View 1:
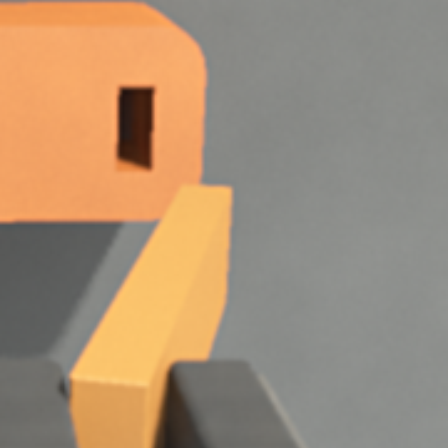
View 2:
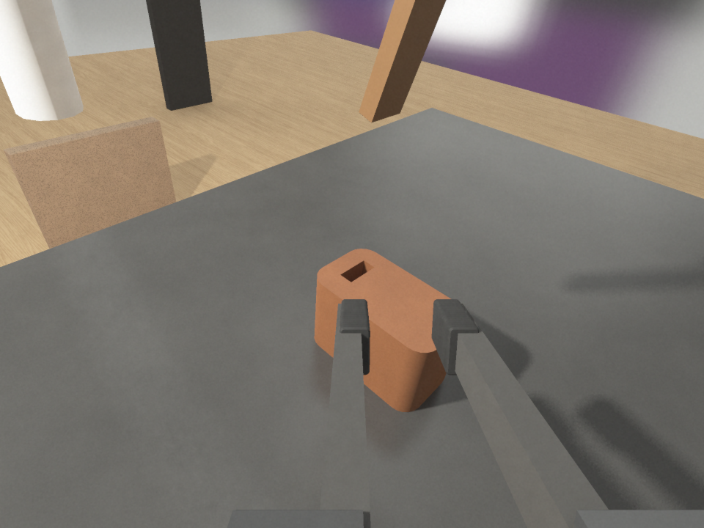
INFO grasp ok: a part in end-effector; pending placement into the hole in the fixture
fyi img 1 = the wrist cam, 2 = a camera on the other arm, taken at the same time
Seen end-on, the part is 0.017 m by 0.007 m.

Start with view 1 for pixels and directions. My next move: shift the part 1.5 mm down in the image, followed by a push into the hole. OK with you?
Not yet. That move goes the wrong way. Swing the part's back end 16° right, pivoting on its tip. Shift the part 1.5 mm up in the image. Then slide it straight in.
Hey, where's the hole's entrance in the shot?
(135, 129)
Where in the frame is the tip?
(204, 243)
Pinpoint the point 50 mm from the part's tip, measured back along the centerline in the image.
(155, 354)
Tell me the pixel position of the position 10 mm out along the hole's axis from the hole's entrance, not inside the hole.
(141, 139)
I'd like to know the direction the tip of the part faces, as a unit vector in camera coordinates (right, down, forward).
[0.28, -0.25, 0.93]
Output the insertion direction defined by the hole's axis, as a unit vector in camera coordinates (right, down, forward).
[0.00, -0.27, 0.96]
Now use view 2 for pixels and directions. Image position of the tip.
(379, 113)
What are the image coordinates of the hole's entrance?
(357, 271)
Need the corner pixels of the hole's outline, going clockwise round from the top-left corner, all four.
(340, 274), (363, 260), (374, 267), (351, 282)
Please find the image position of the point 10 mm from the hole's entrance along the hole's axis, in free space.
(359, 255)
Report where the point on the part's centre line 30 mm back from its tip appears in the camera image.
(409, 33)
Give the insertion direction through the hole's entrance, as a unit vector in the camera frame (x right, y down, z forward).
[-0.09, 0.78, 0.63]
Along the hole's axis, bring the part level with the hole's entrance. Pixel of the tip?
(359, 269)
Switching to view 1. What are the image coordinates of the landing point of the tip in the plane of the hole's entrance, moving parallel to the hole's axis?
(135, 136)
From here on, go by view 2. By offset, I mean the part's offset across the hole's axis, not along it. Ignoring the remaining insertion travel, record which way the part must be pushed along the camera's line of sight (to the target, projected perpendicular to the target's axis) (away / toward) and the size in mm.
Toward, 1.2 mm
